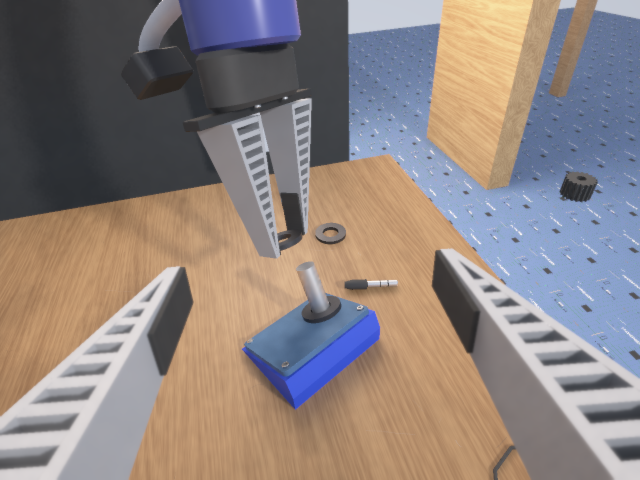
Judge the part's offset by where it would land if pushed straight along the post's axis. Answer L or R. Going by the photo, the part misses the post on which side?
L

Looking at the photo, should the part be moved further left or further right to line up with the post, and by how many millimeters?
Further right, 10.6 mm

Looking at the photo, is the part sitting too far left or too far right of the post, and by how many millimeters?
Too far left, 10.6 mm
